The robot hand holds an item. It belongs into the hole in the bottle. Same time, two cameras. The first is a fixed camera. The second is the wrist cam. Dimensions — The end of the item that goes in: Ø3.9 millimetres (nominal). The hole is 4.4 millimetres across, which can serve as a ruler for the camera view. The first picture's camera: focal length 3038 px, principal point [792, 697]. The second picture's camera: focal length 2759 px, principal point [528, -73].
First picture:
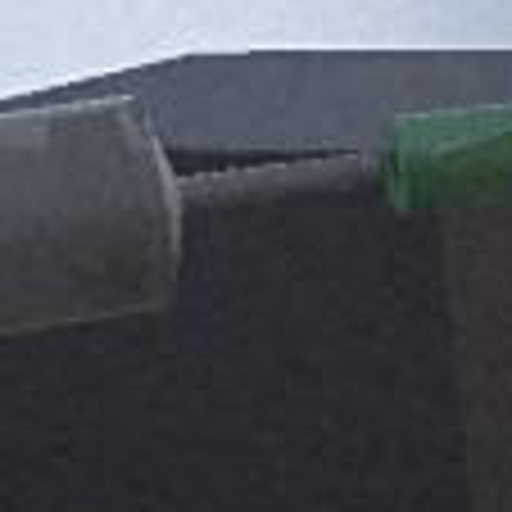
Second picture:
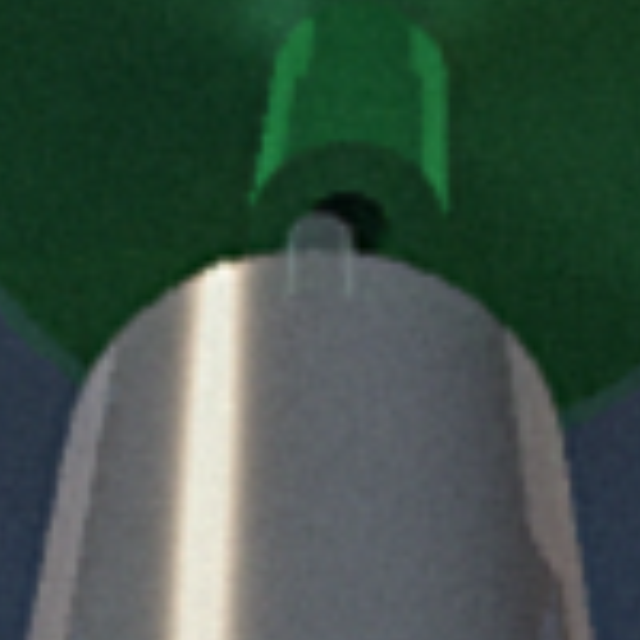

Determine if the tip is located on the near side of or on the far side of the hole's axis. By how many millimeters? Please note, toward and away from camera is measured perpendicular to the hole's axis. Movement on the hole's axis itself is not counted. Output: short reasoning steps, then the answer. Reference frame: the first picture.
The first picture: tip at [377, 166], hole at [394, 167]
The second picture: tip at [320, 240], hole at [347, 230]
Let g be the gap along the axis, d the offset away from the first picture's camera, and s the offset downward in the first picture
s ≈ -0.3 mm
In the first picture it looks 1.8 mm out along the axis: 0.98 g + 0.2 d = 1.8
In the second picture it looks -1.4 mm across the axis (right is positive): -0.97 d + 0.25 s = -1.4
Solving: g = 1.6 mm, d = 1.4 mm
Answer: 1.4 mm to the far side
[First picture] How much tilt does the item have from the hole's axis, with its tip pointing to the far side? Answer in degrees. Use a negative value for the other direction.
2
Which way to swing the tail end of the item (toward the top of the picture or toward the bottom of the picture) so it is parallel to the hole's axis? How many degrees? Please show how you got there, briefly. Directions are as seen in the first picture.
Tip at [377, 166]
30 mm back along its center line: [89, 211]
If it were straight, that would be at [86, 201]
The difference has a component of 9.5 px toward the bottom of the picture
At about 10.09 px/mm, that's 9.5 / 10.09 = 0.9 mm
Its tail end leans asin(0.9 / 30) = 2° that way, so its tip points toward the top of the picture
Answer: 2° up
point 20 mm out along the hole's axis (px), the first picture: [202, 191]
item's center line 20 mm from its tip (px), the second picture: [316, 432]
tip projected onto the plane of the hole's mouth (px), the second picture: [321, 229]
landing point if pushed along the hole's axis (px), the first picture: [391, 164]
